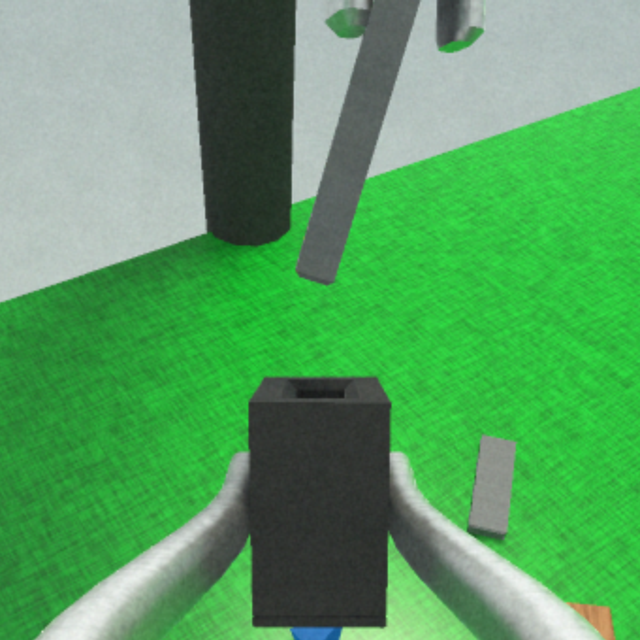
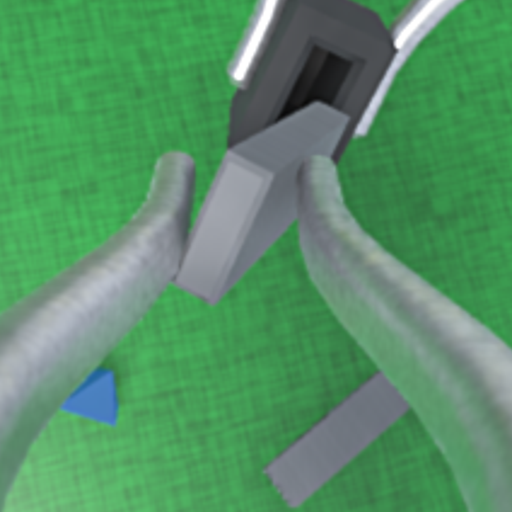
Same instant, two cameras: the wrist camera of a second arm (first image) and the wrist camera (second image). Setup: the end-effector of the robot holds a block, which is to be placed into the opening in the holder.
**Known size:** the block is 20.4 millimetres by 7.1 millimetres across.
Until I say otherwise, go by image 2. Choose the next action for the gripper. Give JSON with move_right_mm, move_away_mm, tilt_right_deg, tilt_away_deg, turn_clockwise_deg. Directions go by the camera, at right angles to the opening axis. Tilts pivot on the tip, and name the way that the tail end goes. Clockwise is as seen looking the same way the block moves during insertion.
{"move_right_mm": 1.5, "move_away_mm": -4.6, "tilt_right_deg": 12, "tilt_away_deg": 13, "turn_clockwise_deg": 2}

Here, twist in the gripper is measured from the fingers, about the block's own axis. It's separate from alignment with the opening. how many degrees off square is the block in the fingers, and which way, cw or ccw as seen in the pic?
23° cw

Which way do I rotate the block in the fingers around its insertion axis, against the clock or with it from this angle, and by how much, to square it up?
Against the clock, 23°
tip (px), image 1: [312, 277]
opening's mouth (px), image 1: [320, 387]
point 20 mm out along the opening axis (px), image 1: [320, 279]
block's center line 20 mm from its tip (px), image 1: [344, 170]
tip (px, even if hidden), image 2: [313, 154]
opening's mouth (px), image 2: [311, 102]
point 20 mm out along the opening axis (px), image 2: [316, 131]
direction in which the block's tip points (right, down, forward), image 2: [0.27, -0.14, 0.95]
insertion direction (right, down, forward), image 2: [0.03, -0.33, 0.94]
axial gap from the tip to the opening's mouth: 20 mm
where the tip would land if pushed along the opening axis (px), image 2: [307, 123]
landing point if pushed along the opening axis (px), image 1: [312, 384]

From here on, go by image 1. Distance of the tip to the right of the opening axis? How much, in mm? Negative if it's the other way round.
-1
